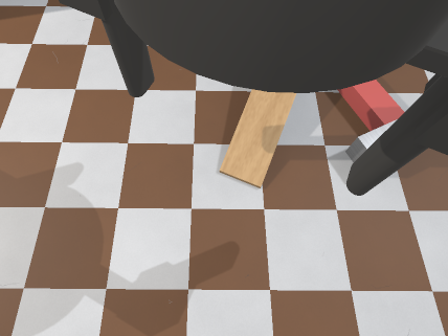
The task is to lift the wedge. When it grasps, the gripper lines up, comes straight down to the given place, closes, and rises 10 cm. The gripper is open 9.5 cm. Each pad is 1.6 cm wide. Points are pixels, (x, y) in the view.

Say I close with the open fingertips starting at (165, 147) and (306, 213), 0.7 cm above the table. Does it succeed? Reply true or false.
false
